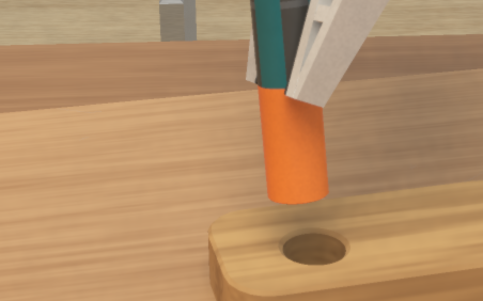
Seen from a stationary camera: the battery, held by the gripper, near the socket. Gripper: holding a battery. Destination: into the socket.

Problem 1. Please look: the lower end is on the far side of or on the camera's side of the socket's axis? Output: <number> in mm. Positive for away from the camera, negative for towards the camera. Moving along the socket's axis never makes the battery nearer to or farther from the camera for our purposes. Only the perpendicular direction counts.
-5
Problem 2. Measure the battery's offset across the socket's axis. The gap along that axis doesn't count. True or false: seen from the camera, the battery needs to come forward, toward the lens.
False
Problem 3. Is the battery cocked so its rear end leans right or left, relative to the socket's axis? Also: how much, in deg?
5° left
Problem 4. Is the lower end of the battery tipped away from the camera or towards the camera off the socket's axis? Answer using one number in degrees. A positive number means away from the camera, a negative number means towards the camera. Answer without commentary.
-10
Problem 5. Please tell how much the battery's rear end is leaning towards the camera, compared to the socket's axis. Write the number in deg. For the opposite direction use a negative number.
-10
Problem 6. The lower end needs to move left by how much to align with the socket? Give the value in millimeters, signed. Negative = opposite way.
-4
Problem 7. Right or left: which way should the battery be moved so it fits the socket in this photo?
right
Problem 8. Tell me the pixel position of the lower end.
(298, 195)
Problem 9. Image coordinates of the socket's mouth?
(314, 246)
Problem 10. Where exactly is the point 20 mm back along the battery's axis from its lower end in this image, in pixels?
(291, 112)
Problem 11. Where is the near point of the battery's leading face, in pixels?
(297, 205)
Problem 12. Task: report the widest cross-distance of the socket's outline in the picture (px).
63
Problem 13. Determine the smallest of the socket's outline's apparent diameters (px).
33
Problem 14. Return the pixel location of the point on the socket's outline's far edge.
(314, 229)
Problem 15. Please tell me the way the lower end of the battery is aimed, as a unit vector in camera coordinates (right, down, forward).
[0.10, 0.97, 0.23]
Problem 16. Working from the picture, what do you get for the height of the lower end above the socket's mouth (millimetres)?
16
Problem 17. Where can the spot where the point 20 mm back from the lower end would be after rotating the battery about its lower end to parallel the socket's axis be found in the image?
(298, 117)
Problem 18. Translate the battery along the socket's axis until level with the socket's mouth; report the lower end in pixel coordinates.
(297, 255)
